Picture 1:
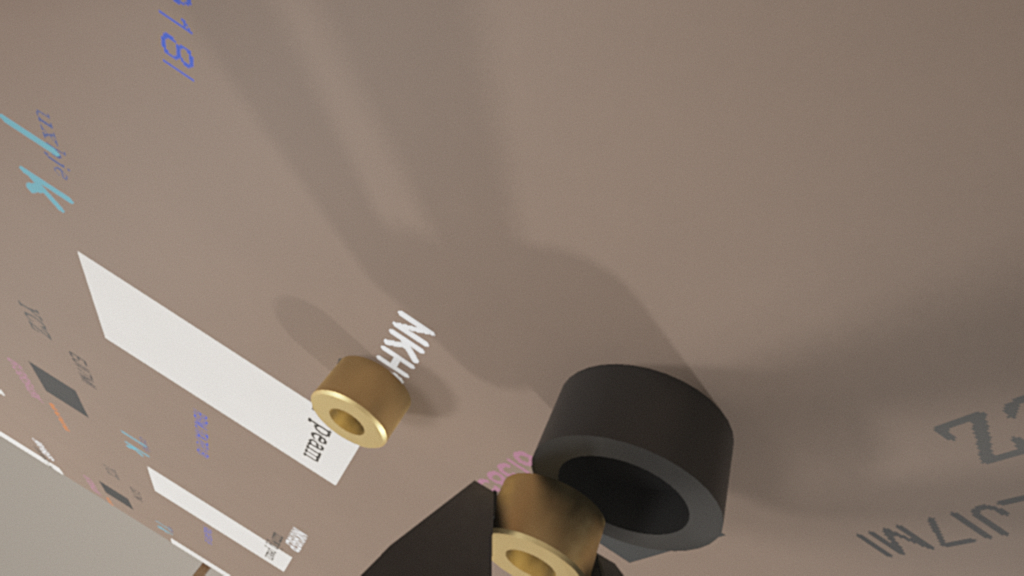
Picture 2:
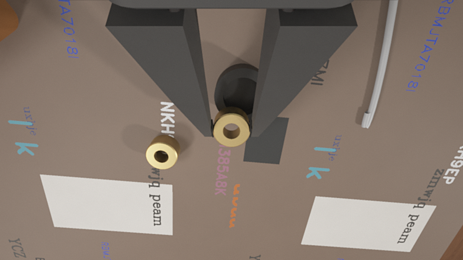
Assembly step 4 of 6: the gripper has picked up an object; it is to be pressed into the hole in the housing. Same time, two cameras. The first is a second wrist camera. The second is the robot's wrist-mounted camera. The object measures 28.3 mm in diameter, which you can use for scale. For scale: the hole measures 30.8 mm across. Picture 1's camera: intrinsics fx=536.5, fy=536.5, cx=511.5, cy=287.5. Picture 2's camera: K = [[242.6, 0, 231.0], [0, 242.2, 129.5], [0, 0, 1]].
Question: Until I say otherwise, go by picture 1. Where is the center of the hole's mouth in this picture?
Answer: (620, 497)
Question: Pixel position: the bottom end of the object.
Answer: (552, 505)
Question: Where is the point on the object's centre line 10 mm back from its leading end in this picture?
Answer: (538, 541)
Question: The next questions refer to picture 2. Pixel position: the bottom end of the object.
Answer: (231, 123)
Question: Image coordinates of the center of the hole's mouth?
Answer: (242, 97)
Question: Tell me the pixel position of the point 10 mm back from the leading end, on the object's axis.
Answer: (231, 128)
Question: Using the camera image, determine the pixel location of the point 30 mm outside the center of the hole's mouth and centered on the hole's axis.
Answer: (244, 110)
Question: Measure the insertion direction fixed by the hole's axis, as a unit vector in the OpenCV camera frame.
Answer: [0.00, -0.42, 0.91]
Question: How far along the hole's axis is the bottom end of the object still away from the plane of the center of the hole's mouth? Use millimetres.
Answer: 0.2 mm
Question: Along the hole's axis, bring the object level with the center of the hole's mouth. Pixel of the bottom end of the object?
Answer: (231, 123)
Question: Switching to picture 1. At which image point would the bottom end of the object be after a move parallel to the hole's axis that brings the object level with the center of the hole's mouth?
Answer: (552, 505)
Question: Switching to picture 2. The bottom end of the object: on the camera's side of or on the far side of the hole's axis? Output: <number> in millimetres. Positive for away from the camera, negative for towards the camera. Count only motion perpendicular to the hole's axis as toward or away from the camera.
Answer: 21.2
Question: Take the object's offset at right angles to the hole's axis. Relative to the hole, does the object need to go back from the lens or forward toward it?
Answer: Forward toward the lens, 21.2 mm.
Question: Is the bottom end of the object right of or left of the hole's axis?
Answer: left
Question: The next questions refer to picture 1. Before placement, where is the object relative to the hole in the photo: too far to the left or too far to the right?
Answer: It's too far to the left.
